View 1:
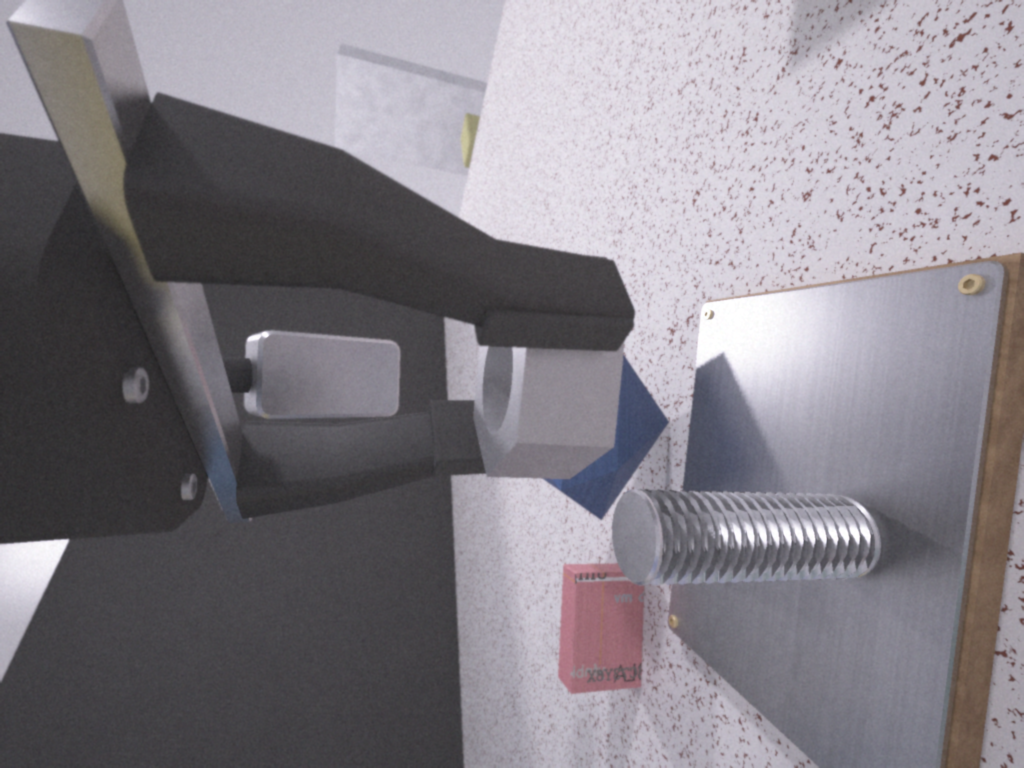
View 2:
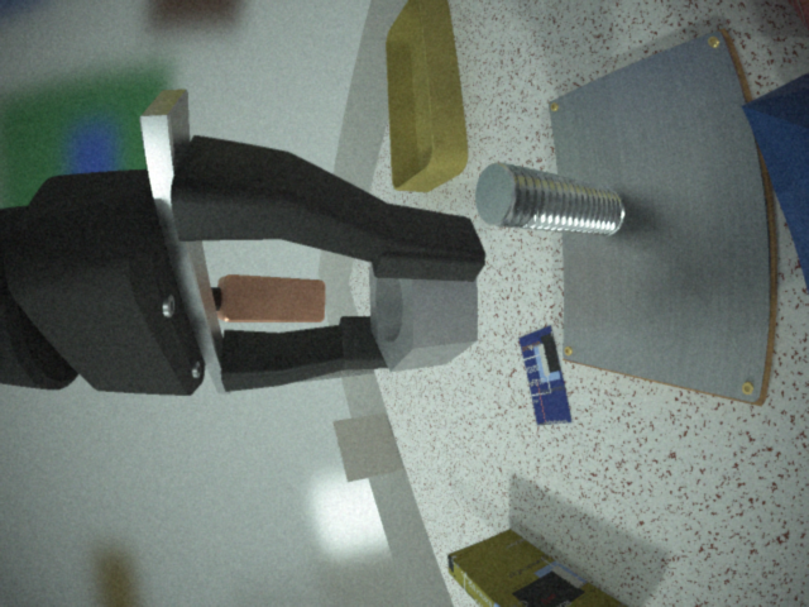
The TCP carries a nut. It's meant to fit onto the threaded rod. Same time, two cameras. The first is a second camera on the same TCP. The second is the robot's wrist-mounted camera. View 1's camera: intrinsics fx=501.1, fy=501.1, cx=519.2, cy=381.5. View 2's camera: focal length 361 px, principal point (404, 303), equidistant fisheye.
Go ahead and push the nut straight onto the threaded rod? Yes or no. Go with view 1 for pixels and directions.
No. Move the nut 35 mm down in the image and 9 mm away from the camera. Then guide it straight on.
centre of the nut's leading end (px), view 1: (580, 385)
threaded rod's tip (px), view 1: (632, 535)
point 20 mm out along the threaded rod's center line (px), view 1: (558, 535)
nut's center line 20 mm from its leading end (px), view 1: (497, 378)
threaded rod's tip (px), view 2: (492, 193)
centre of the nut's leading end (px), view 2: (445, 299)
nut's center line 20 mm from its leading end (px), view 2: (388, 302)
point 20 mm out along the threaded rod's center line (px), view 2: (443, 188)
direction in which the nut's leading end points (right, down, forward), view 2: [0.93, -0.05, 0.37]
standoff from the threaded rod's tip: 19 mm
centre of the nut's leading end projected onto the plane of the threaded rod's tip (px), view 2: (492, 296)
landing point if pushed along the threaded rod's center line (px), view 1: (652, 392)

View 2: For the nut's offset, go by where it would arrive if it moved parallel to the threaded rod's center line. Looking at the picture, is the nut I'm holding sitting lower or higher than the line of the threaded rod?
lower
